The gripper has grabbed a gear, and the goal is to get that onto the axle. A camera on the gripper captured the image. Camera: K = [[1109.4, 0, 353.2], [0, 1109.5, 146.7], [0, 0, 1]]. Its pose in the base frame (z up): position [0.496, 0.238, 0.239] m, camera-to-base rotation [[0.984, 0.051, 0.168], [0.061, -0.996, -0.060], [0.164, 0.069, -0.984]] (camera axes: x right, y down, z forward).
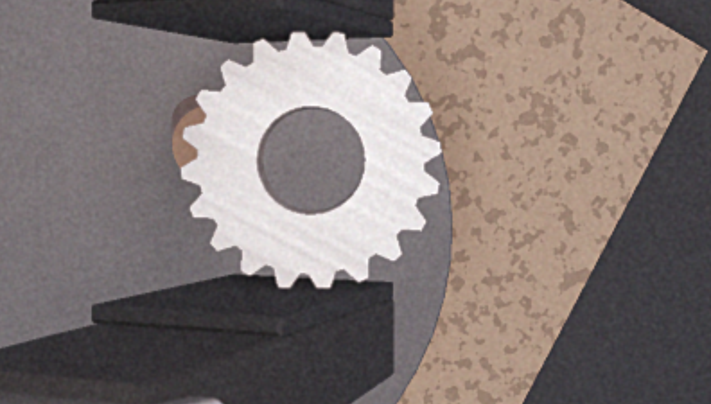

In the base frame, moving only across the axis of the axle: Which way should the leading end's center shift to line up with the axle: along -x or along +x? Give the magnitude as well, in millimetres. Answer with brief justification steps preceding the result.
Move right ≈ -10.5 mm, along [1.00, 0.06, 0.00]
Move toward the bottom of the picture ≈ 0.1 mm, along [0.06, -1.00, 0.00]
x: -10.5 × 1.0 + 0.1 × 0.06 = -10.5 mm
Answer: -x, 10.5 mm

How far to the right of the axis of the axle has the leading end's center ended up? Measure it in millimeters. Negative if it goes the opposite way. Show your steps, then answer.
Leading end at (313,159), axle at (211,144)
Gap along the axis ≈ 28.6 mm
Pushed straight on, it lands at (287,143)
Its miss has a component of 75.5 px right
Scale that way ≈ 7.19 px/mm
Offset = 75.5 / 7.19 = 10.5 mm
Answer: 10.5

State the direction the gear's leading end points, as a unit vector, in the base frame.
[0.16, -0.06, -0.98]

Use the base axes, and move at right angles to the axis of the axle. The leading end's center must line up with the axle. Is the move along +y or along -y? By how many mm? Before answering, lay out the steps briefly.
Move right ≈ -10.5 mm, along [1.00, 0.06, 0.00]
Move toward the bottom of the picture ≈ 0.1 mm, along [0.06, -1.00, 0.00]
y: -10.5 × 0.06 + 0.1 × -1.0 = -0.7 mm
Answer: -y, 0.7 mm

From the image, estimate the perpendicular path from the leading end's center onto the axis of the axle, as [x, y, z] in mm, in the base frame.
[-10.5, -0.7, 0.0]

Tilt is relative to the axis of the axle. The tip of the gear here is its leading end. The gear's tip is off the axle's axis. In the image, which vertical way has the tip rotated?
Down

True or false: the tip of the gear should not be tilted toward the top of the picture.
False

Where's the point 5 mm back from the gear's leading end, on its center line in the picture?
(312,159)

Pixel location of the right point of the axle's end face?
(251,143)

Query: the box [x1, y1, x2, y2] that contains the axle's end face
[172, 105, 251, 183]

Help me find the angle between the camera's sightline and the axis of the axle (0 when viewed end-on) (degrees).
4°

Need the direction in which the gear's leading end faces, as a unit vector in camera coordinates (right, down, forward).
[-0.01, 0.00, 1.00]

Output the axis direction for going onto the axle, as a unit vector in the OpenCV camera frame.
[-0.16, -0.07, 0.98]
